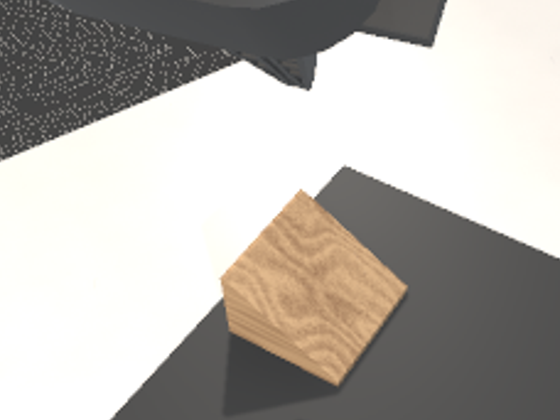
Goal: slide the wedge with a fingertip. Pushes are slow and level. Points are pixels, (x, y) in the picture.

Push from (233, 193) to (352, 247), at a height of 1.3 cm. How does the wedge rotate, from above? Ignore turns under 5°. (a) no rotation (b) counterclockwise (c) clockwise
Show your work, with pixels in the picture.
In the picture, it goes mostly right.
The center of mass is at (304, 285).
The push's line passes above the center of mass.
Pushing right, above the center of mass, turns it clockwise.
Answer: c
